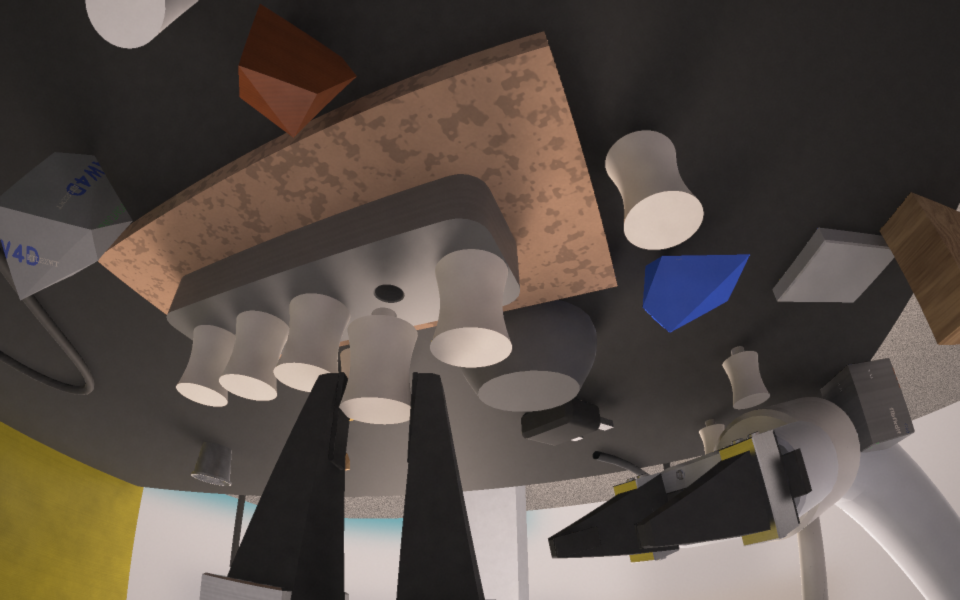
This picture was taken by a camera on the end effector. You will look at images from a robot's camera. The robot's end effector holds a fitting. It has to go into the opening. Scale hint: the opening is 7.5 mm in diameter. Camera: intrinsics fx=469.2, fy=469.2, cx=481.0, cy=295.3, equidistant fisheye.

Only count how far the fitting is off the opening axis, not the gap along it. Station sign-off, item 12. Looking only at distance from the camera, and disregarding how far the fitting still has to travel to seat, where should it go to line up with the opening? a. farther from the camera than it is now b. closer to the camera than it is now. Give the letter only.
b

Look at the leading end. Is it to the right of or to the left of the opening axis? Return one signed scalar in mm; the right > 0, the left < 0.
-0.6

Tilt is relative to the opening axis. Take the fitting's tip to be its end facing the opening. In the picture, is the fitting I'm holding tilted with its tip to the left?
Yes

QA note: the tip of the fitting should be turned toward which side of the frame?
Right

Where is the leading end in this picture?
[384, 314]

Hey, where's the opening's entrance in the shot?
[389, 293]

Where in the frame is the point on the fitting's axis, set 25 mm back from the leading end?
[377, 405]

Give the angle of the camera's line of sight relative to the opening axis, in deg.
55°

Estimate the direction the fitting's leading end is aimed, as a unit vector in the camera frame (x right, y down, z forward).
[-0.04, -0.82, 0.56]

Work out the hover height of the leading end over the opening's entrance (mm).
4.9 mm

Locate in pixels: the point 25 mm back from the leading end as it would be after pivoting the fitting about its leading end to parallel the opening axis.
[373, 404]

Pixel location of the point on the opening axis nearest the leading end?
[387, 309]

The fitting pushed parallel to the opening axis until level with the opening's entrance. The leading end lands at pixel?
[386, 298]

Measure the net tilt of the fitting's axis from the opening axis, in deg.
2°
